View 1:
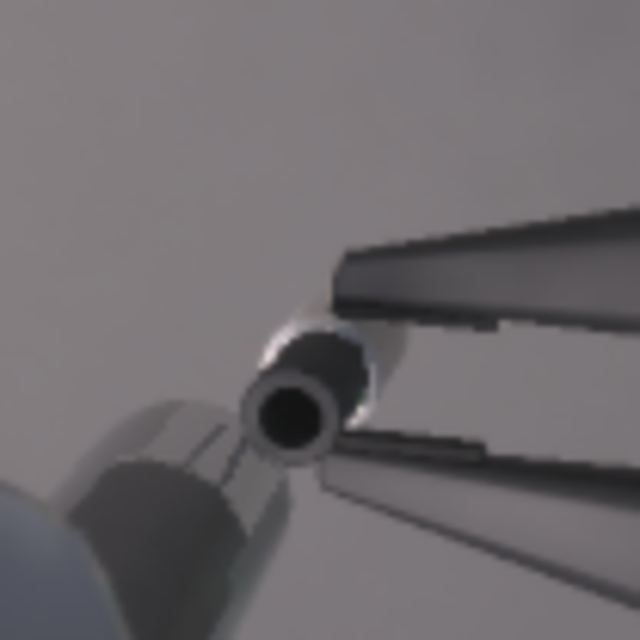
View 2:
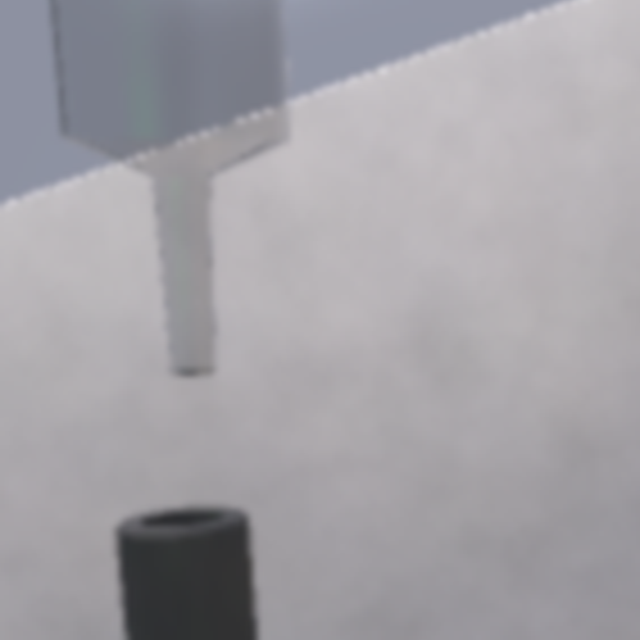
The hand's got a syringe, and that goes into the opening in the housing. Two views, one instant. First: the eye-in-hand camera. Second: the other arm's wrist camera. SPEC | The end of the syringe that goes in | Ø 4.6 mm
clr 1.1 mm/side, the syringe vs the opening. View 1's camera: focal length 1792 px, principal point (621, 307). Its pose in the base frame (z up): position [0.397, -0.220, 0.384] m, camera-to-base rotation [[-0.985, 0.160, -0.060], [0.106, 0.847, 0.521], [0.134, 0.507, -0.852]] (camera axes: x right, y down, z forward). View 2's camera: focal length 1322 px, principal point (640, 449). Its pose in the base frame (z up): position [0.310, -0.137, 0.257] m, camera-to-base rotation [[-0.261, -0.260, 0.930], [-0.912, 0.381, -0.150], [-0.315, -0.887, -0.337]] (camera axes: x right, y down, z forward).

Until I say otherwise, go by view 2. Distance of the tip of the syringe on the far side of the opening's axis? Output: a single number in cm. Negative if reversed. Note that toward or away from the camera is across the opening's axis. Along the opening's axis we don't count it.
0.33
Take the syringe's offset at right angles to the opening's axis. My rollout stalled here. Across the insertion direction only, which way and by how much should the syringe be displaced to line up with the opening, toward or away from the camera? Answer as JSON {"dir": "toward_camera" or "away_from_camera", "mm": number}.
{"dir": "toward_camera", "mm": 3.3}
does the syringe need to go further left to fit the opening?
yes
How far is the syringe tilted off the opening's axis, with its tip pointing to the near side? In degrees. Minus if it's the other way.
-3
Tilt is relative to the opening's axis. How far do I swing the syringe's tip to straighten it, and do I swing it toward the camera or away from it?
3°, toward the camera
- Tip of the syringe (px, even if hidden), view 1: (228, 441)
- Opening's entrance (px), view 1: (290, 418)
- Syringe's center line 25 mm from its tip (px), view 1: (173, 520)
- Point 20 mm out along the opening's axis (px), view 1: (247, 477)
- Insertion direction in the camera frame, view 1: [0.02, -0.21, 0.98]
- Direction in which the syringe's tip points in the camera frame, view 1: [-0.03, -0.19, 0.98]
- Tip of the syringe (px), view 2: (193, 372)
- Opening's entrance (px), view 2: (182, 518)
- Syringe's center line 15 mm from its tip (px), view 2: (182, 193)
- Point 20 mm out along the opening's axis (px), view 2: (163, 278)
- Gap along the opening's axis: 1.19 cm
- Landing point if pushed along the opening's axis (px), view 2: (204, 509)
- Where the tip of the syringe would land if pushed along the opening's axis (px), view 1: (255, 408)
